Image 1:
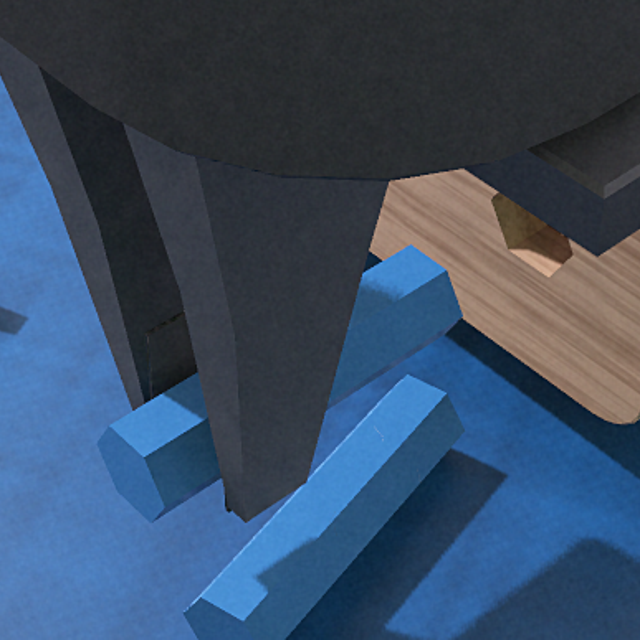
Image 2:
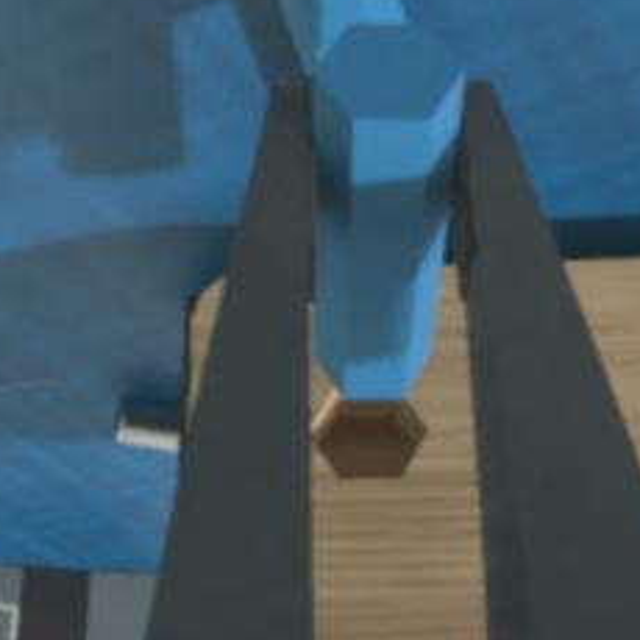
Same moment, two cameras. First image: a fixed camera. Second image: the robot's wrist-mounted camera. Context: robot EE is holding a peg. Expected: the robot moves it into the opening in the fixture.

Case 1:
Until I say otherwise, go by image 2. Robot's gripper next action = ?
It's lined up and straight, so push it straight in.
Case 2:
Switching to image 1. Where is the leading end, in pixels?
(427, 290)
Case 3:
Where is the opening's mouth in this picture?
(531, 226)
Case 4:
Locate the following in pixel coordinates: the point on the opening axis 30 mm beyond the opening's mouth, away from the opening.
(344, 343)
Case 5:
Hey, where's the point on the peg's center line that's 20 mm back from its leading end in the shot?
(294, 372)
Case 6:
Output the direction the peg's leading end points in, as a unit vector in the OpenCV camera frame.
[0.74, -0.44, 0.51]
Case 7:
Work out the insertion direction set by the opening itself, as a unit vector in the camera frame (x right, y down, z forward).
[0.74, -0.44, 0.51]
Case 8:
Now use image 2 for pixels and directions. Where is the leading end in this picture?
(371, 355)
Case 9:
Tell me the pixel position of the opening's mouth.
(368, 431)
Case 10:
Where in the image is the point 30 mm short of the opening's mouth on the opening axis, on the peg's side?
(377, 281)
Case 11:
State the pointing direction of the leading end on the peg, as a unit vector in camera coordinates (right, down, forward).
[0.00, 0.74, 0.68]
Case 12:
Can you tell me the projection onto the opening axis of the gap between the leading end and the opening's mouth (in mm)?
17
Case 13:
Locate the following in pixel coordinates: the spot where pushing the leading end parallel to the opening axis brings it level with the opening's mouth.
(366, 436)
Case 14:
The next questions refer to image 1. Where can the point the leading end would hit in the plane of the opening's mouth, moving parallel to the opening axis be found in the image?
(532, 224)
